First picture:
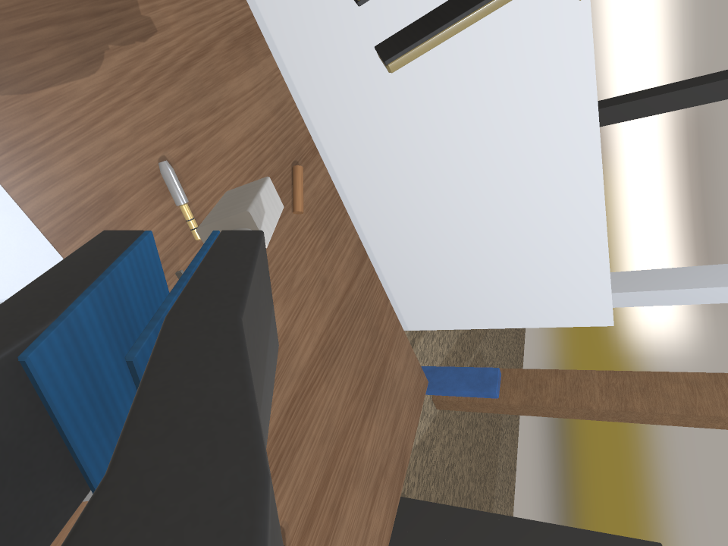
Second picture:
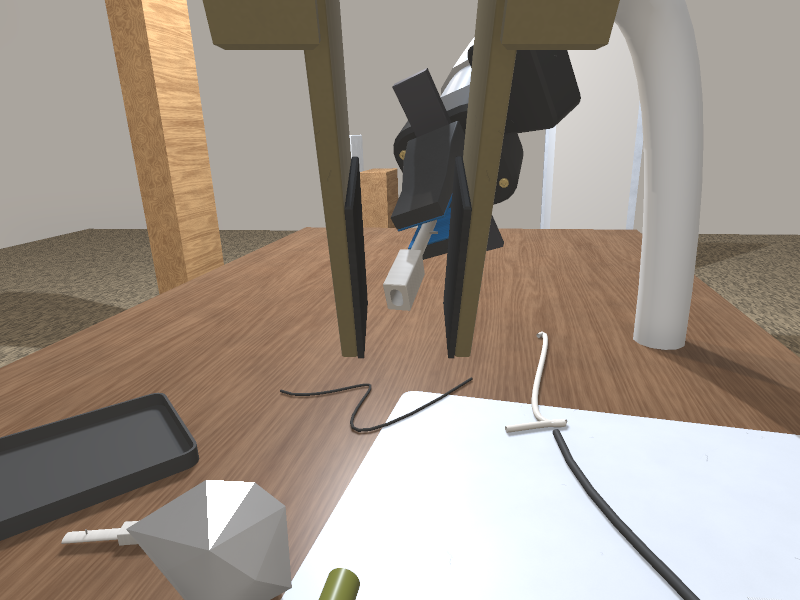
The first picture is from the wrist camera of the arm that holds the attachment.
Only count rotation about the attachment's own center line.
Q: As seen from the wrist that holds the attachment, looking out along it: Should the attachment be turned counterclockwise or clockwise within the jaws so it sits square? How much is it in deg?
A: 20° clockwise

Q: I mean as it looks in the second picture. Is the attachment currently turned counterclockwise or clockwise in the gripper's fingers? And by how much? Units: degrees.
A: 20° clockwise

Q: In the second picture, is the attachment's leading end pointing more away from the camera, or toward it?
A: Toward

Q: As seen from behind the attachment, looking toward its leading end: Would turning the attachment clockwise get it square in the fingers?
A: Yes

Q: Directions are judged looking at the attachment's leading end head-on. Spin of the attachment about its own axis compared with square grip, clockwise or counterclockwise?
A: Clockwise
